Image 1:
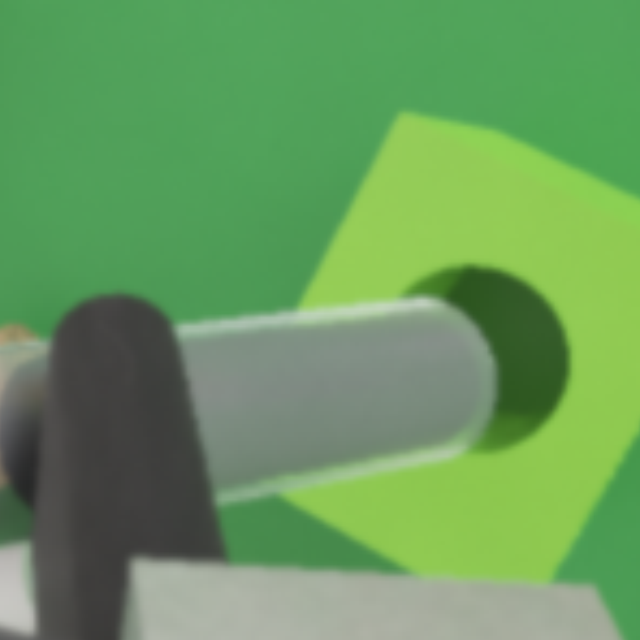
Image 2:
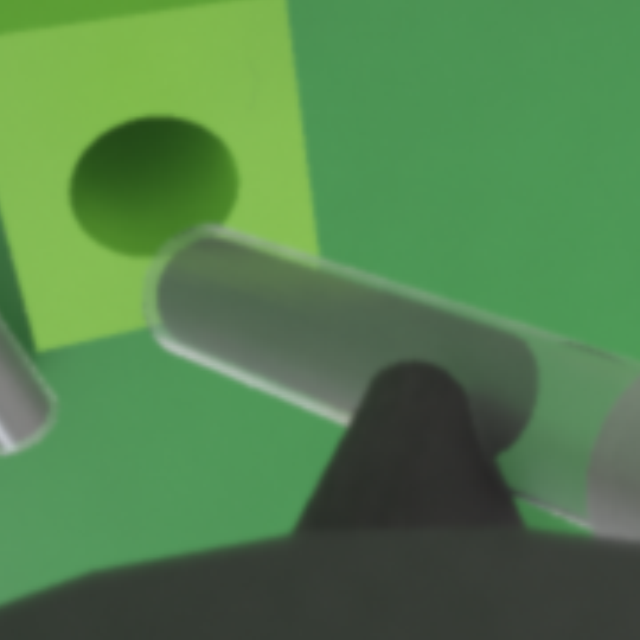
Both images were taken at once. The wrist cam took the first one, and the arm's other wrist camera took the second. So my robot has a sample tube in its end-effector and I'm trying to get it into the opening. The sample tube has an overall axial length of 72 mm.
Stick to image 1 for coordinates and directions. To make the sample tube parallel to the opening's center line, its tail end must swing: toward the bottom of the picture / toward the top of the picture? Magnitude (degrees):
2° up
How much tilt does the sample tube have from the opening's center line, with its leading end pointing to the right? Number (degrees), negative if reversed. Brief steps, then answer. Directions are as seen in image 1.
Leading end at (432, 378)
30 mm back along its center line: (157, 421)
If it were straight, that would be at (349, 422)
The difference has a component of 203.8 px to the left
At about 15.68 px/mm, that's 203.8 / 15.68 = 13.0 mm
Its tail end leans asin(13.0 / 30) = 26° that way, so its leading end points to the right
So: 26
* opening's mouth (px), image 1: (470, 359)
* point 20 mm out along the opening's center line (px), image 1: (429, 381)
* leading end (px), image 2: (198, 289)
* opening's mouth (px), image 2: (156, 188)
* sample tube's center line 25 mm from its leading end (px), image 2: (368, 352)
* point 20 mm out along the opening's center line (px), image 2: (200, 295)
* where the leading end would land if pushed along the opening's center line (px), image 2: (157, 189)
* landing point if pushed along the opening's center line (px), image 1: (470, 358)
